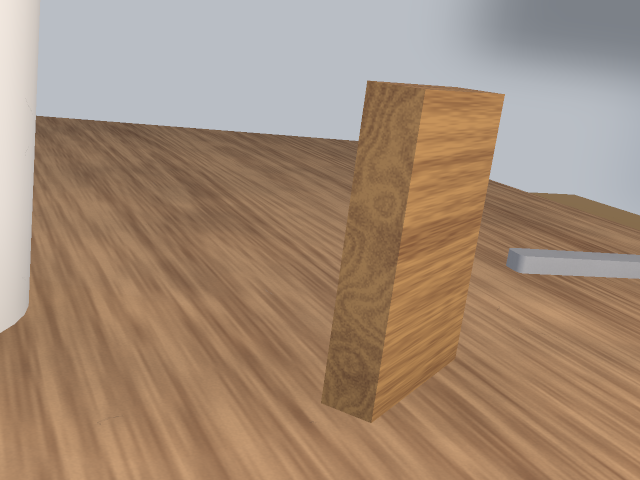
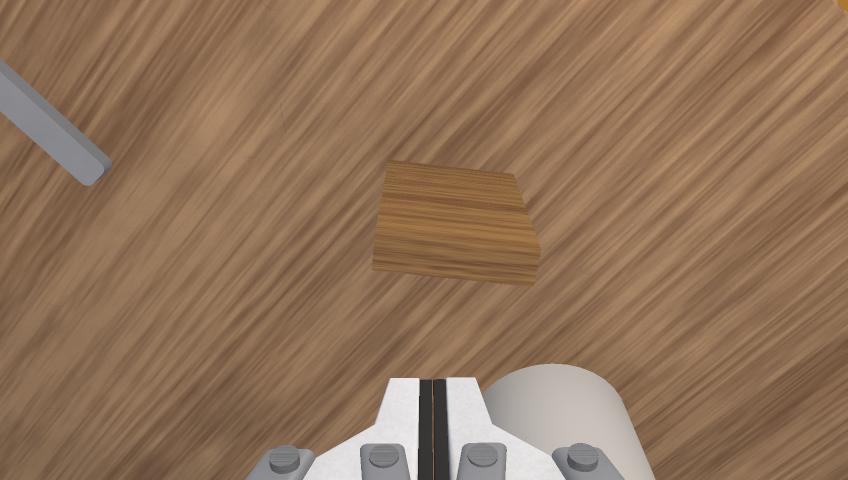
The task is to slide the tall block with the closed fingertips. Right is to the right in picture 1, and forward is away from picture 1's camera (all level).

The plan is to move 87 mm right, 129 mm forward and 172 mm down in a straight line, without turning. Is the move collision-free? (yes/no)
yes
